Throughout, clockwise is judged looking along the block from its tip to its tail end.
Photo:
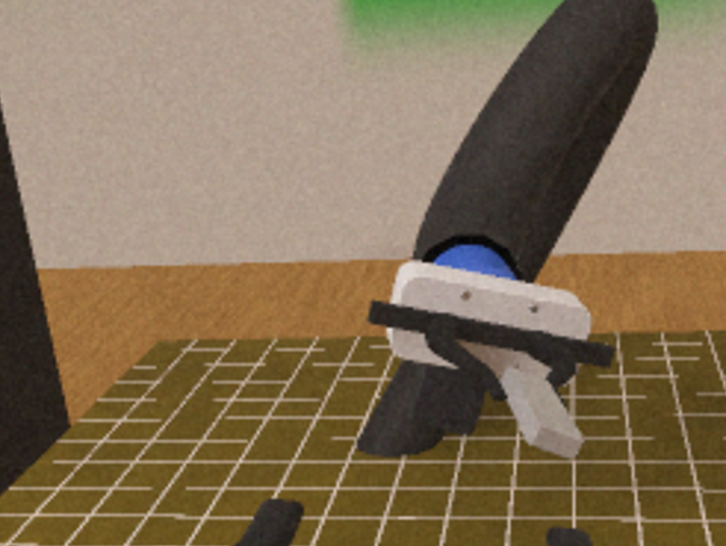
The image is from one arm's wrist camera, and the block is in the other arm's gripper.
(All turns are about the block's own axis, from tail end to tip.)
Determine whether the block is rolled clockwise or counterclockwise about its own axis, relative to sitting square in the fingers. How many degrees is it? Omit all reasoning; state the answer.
Clockwise, 10°
